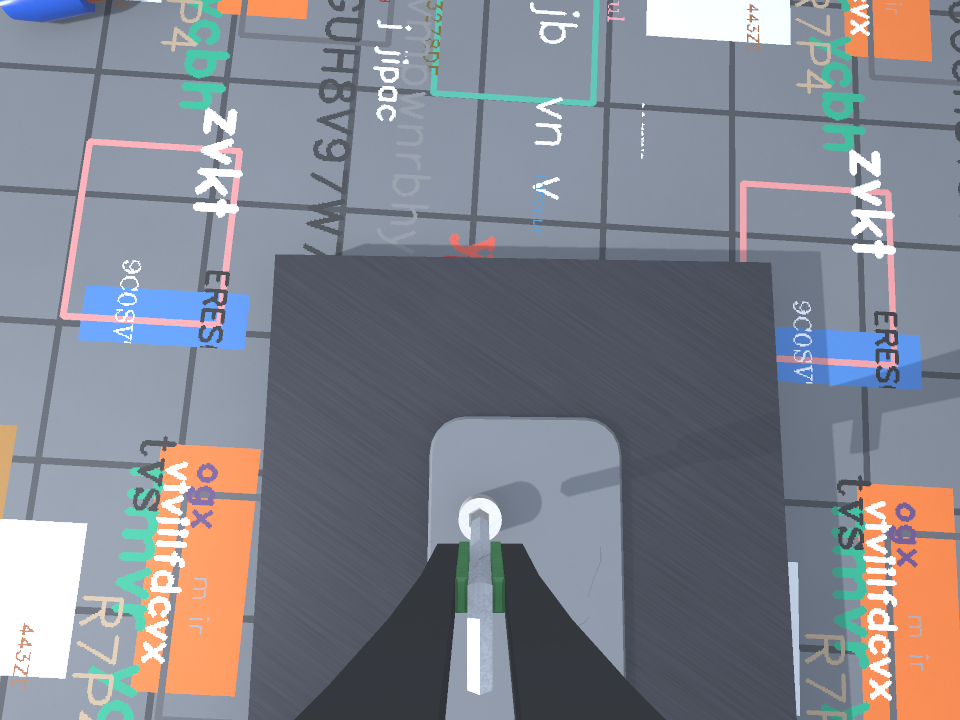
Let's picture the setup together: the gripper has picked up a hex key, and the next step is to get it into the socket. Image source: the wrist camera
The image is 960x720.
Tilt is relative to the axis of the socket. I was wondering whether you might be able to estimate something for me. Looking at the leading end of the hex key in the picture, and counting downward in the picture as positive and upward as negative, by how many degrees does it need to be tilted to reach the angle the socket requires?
+7°

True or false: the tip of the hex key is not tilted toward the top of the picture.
False
